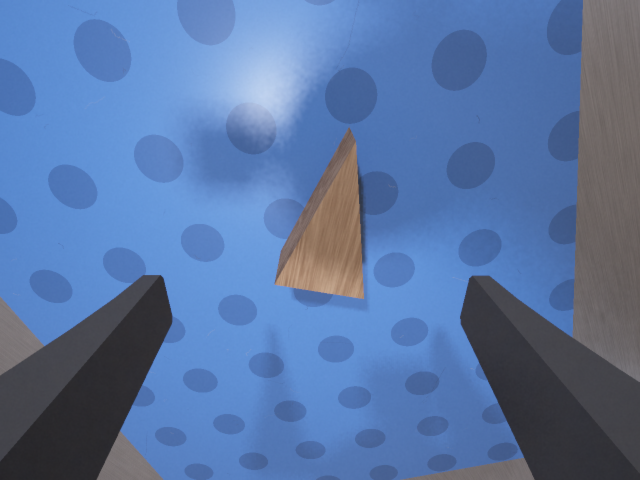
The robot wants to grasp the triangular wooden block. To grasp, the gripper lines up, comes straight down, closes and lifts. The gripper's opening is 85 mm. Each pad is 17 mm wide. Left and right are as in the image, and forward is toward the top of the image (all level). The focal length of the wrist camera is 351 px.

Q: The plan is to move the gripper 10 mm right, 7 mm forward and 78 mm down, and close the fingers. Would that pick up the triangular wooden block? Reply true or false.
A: true
